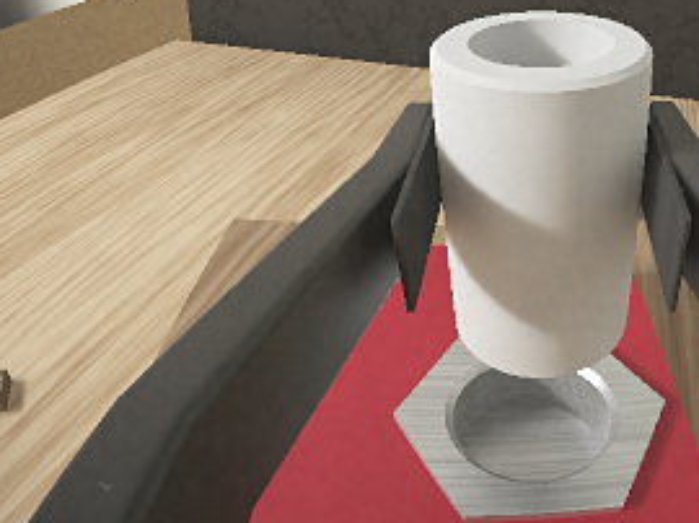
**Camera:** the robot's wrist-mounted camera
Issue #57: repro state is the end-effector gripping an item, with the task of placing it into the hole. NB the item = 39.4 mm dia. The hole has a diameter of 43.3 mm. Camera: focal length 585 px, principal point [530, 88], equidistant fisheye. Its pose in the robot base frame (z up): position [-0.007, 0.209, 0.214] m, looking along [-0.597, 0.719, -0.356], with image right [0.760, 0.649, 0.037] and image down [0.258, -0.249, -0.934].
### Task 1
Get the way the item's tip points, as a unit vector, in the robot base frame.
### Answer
[0.01, 0.06, -1.00]
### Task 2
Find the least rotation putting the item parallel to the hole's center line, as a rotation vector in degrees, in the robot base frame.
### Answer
[-4, 0, 0]
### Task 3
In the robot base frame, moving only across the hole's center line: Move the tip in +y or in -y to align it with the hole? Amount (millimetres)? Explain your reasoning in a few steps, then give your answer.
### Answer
Move right ≈ -0.6 mm, along [0.79, 0.61, 0.00]
Move away from the camera ≈ -0.2 mm, along [-0.61, 0.79, 0.00]
y: -0.6 × 0.61 + -0.2 × 0.79 = -0.5 mm
Final answer: -y, 0.5 mm
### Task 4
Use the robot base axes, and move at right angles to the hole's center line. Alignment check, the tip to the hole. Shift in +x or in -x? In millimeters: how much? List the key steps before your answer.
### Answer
Move right ≈ -0.6 mm, along [0.79, 0.61, 0.00]
Move away from the camera ≈ -0.2 mm, along [-0.61, 0.79, 0.00]
x: -0.6 × 0.79 + -0.2 × -0.61 = -0.4 mm
Final answer: -x, 0.4 mm
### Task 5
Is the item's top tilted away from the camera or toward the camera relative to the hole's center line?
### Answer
Toward
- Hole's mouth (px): [532, 411]
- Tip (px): [541, 312]
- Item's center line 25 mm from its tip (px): [541, 228]
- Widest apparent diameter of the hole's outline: 159 px
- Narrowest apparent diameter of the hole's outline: 120 px
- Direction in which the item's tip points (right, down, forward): [0.01, 0.92, 0.40]
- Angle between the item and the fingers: 90°
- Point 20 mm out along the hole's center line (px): [535, 364]
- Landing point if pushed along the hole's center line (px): [534, 411]
